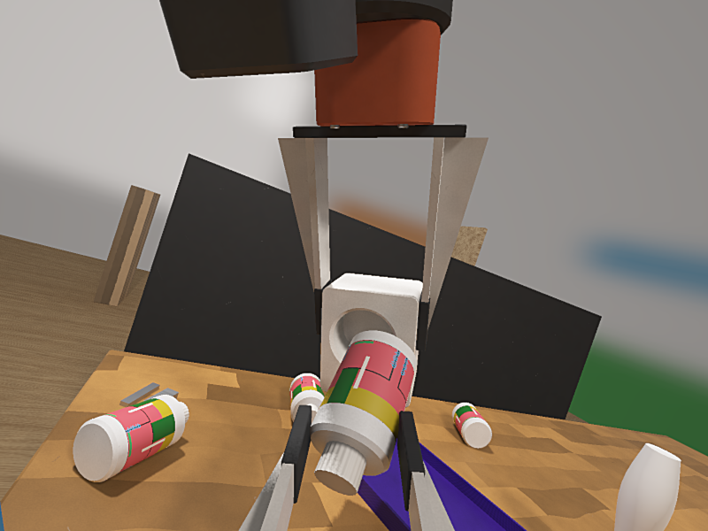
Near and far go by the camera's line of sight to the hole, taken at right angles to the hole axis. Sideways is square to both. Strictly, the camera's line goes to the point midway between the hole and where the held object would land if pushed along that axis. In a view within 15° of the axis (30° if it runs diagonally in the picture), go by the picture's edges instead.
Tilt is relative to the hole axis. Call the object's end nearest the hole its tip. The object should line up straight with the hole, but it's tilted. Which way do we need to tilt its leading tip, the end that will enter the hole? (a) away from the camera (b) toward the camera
a
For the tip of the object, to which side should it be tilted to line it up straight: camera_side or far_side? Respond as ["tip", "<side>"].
["tip", "far_side"]
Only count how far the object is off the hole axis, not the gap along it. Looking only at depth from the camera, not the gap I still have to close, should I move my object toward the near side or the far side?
Toward the far side.
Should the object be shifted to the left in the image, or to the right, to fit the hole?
It should be shifted to the left.
